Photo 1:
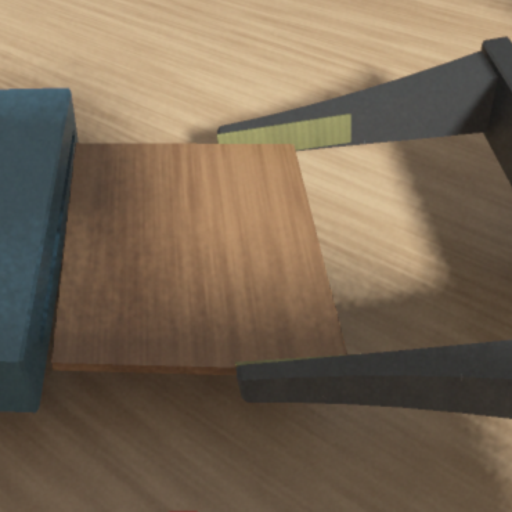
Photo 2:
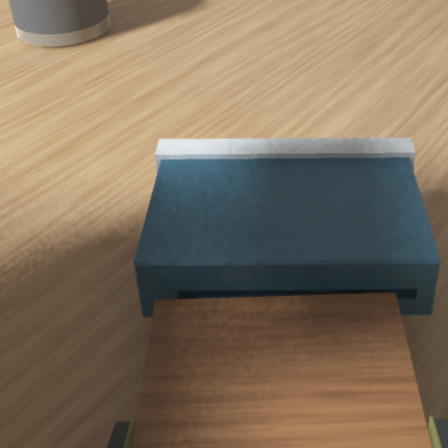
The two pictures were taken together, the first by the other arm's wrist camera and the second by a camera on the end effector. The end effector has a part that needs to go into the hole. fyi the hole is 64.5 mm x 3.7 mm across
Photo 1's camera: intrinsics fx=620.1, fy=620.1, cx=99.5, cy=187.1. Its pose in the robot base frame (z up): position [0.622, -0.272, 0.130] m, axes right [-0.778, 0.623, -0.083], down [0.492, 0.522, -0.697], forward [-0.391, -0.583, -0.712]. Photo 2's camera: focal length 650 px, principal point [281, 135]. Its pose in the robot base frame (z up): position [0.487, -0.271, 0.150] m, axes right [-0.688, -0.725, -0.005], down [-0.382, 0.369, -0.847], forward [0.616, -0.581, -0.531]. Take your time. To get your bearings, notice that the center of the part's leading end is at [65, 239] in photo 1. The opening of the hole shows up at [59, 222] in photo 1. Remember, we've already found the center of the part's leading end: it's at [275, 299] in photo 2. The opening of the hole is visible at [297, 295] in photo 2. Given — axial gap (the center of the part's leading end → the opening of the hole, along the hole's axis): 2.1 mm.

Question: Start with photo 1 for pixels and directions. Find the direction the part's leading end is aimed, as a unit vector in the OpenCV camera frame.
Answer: [-1.00, -0.01, 0.06]
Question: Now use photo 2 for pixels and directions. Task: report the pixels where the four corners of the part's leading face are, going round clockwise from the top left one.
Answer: [155, 299], [395, 291], [394, 299], [156, 307]
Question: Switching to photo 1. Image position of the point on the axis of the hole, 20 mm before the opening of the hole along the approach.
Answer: [143, 222]
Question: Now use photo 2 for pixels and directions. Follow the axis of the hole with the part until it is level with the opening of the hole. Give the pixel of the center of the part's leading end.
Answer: [275, 293]
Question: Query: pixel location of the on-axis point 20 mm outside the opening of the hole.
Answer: [299, 355]
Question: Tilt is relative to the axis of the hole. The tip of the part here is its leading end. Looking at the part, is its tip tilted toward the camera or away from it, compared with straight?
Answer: toward
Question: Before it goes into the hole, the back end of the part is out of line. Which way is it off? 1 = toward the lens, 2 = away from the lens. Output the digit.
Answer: 2
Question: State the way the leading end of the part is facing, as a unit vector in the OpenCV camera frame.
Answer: [-0.04, -0.57, 0.82]
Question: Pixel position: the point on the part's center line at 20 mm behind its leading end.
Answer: [278, 364]
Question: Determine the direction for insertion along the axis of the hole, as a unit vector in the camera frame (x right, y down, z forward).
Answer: [-0.01, -0.53, 0.85]
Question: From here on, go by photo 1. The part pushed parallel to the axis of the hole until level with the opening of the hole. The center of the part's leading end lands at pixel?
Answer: [56, 239]
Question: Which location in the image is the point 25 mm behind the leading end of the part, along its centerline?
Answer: [174, 241]
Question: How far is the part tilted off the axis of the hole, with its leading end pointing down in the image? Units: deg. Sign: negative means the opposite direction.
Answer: 0
